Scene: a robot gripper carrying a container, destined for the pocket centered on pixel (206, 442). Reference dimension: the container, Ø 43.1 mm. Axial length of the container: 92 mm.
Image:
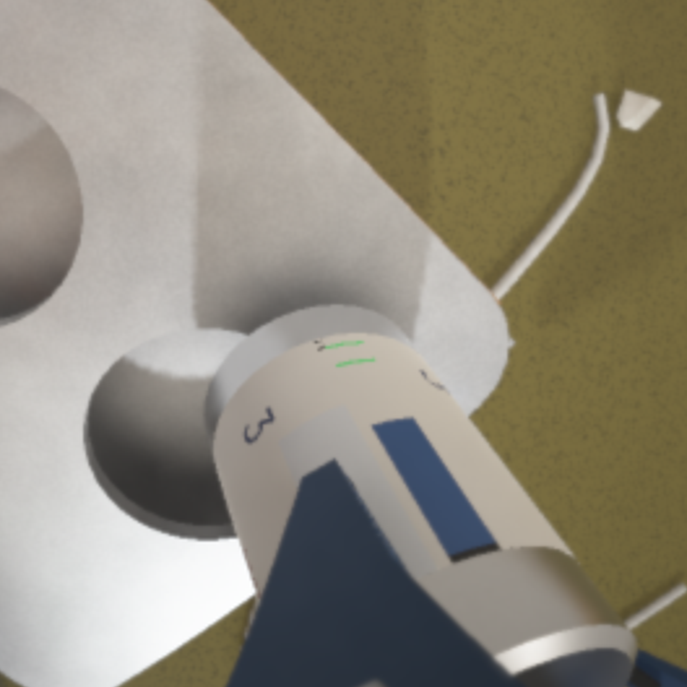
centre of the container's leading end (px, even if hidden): (311, 394)
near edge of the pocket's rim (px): (191, 329)
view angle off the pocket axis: 28°
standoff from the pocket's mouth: 7.4 mm
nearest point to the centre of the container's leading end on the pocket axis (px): (205, 459)
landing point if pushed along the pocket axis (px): (307, 379)
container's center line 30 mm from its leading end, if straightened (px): (332, 469)
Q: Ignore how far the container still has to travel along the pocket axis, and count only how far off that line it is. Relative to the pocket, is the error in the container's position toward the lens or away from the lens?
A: Toward the lens
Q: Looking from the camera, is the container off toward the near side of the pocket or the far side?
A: Near side
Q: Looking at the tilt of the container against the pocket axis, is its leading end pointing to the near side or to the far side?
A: near side
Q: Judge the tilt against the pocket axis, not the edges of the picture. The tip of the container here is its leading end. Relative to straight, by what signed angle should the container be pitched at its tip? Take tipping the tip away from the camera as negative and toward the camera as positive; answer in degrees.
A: -14°
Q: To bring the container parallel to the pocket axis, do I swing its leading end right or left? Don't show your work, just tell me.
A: right
